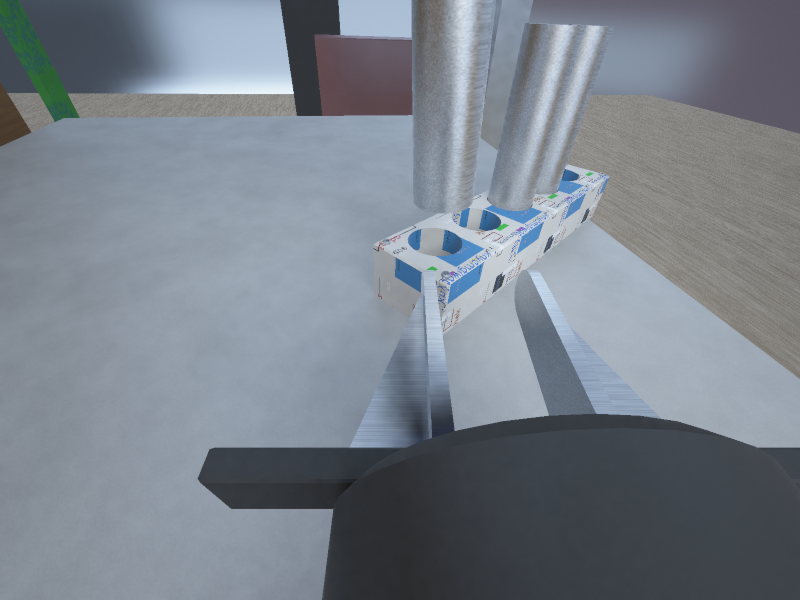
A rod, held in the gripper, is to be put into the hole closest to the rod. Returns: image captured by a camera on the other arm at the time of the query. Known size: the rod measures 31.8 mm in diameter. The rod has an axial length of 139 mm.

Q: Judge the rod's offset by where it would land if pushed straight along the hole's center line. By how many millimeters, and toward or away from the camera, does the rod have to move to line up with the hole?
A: 3.3 mm away from the camera.

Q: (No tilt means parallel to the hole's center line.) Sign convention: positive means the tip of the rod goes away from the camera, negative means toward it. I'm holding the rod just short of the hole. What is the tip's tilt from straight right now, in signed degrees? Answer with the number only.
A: 2

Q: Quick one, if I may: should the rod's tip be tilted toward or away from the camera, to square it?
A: Toward

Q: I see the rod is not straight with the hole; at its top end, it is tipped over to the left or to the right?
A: It is tipped to the left.

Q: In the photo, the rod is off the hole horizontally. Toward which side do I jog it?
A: The left side

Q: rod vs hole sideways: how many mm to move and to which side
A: 1.5 mm, left
